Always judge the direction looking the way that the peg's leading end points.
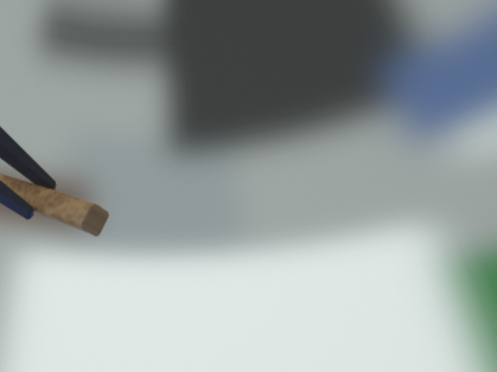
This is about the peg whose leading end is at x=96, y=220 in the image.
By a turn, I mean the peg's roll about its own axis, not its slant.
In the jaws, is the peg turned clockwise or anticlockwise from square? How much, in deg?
18 degrees clockwise
